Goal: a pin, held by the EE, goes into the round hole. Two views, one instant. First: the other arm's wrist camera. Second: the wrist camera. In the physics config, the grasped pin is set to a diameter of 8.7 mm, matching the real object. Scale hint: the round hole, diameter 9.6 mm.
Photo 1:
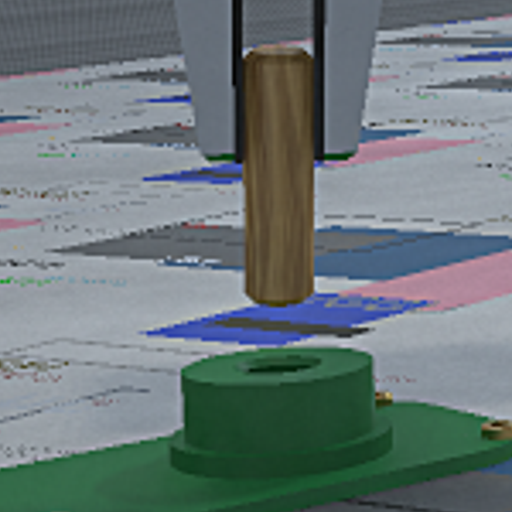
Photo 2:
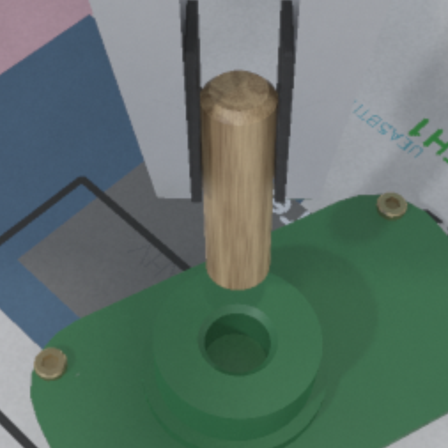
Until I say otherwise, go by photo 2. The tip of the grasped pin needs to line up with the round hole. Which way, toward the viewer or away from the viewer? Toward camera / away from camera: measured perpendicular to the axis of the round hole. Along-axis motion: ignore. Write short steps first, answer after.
Photo 2: bottom at [237, 268], round hole at [237, 339]
Photo 1: bottom at [279, 299], round hole at [277, 364]
Let g be the gap along the axis, d the offset away from photo 2's camera, and s the offset to the right in photo 2
s ≈ -1.0 mm
In photo 2 it looks 9.6 mm out along the axis: 0.45 g + 0.89 d + 0.01 s = 9.6
In photo 1 it looks 8.2 mm out along the axis: 0.98 g - 0.19 d + 0.01 s = 8.2
Solving: g = 9.5 mm, d = 6.0 mm
Final answer: toward

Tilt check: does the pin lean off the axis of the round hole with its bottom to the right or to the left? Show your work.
Bottom at [237, 268]
30 mm back along its center line: [238, 104]
If it were straight, that would be at [250, 127]
The difference has a component of 14.2 px to the left
At about 9.06 px/mm, that's 14.2 / 9.06 = 1.6 mm
Its back end leans asin(1.6 / 30) = 3° that way, so its bottom points to the right
Final answer: right

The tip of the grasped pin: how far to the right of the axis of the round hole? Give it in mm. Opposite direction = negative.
-1.0

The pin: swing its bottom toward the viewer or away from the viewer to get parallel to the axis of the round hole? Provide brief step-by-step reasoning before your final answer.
If it were straight, the pin would be seen about 31° from end-on
It's seen about 38° from end-on
Its back end leans 38 - 31 = 7° away from the viewer, so its bottom points toward the viewer
Final answer: away

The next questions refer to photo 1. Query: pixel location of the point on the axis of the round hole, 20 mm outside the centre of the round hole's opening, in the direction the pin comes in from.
[269, 210]

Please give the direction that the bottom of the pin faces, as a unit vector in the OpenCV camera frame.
[-0.03, 0.98, 0.19]

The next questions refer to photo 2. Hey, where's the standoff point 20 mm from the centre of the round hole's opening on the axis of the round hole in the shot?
[245, 267]

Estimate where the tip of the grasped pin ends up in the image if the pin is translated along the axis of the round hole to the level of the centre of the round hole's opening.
[234, 302]

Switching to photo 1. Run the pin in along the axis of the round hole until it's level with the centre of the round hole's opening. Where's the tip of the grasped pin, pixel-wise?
[282, 373]

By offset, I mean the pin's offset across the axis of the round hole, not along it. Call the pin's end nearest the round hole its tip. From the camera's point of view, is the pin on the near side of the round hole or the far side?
The near side.
